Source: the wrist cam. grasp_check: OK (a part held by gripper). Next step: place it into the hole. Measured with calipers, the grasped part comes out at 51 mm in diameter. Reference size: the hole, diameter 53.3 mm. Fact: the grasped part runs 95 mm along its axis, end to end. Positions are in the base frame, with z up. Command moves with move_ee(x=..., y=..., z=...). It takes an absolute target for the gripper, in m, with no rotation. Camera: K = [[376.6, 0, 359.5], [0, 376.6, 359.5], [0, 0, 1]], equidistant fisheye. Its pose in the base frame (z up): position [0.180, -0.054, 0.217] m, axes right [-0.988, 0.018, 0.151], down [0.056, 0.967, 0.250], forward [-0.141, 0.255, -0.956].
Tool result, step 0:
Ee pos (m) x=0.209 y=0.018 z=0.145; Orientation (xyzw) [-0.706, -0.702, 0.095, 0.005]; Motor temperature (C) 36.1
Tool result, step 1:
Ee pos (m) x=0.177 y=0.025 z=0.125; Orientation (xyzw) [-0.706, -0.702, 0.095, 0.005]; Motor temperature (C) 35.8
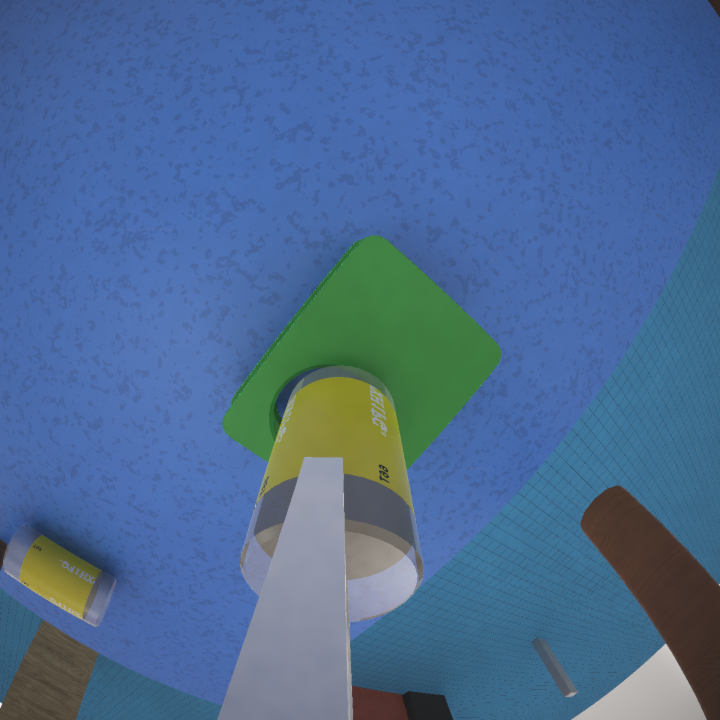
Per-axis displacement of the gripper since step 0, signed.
x=-0.032 y=0.007 z=-0.020

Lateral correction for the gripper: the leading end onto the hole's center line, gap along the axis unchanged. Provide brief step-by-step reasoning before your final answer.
Now at x=0.177 y=0.025 z=0.125
Move by x=0.007 y=0.006 z=0.000
x: 0.177 + 0.007 = 0.184
y: 0.025 + 0.006 = 0.031
z: 0.125 + 0.000 = 0.125
Answer: move_ee(x=0.184, y=0.031, z=0.125)
